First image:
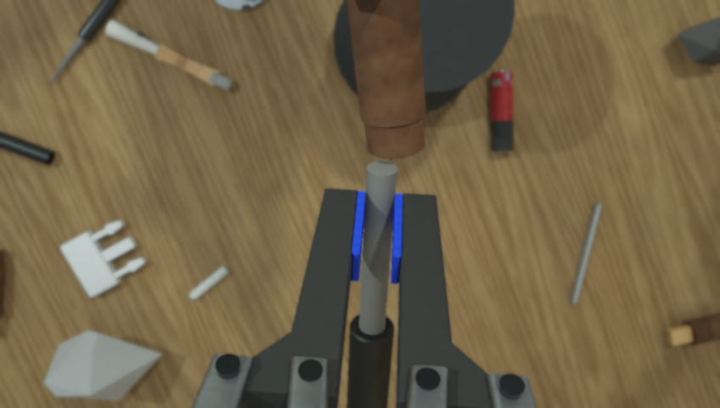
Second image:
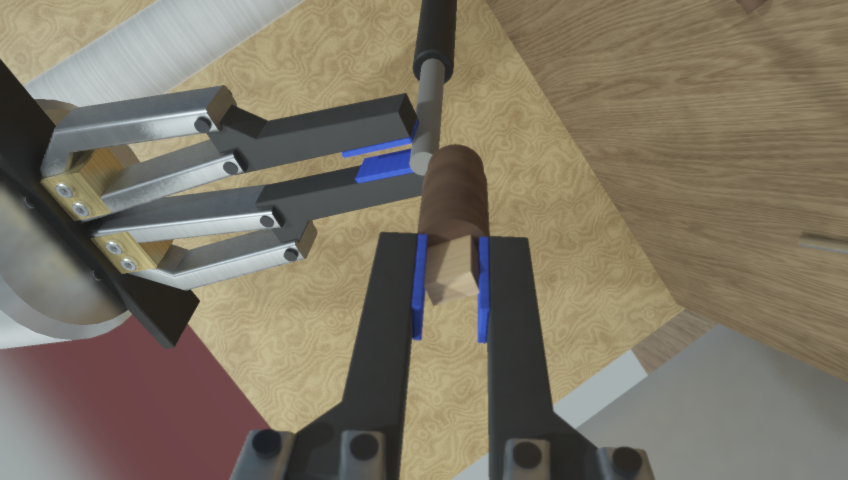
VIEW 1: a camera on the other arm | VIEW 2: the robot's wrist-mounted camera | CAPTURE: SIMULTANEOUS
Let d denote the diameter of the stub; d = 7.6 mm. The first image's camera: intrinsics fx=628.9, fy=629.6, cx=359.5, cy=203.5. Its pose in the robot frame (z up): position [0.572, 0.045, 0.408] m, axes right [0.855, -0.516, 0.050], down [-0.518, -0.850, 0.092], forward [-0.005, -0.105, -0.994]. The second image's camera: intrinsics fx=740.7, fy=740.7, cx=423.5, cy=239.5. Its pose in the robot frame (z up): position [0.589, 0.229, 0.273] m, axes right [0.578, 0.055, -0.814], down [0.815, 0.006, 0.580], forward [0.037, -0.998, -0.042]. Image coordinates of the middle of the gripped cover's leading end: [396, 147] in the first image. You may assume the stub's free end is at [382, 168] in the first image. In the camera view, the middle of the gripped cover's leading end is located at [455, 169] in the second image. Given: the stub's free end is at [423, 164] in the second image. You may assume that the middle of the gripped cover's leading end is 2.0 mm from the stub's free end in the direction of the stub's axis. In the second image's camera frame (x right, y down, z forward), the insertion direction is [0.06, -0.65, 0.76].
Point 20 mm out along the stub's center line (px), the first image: [386, 91]
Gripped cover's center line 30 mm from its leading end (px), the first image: [385, 28]
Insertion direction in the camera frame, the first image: [-0.04, 0.84, 0.53]
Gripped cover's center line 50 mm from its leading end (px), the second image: [452, 277]
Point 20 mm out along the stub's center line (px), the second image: [419, 211]
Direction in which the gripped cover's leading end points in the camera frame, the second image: [0.05, -0.52, 0.85]
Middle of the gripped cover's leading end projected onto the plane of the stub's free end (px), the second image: [455, 165]
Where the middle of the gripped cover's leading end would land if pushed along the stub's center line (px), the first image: [395, 154]
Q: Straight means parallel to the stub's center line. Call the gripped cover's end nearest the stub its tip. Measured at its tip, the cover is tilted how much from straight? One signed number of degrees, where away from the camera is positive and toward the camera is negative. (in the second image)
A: +9°
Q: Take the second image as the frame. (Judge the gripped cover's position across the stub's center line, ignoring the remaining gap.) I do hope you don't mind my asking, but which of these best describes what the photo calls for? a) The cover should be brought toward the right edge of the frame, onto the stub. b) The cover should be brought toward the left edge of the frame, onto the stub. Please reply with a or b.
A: b
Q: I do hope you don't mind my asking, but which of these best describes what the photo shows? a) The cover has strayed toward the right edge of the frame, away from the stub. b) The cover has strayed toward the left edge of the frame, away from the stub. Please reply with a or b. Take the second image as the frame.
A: a
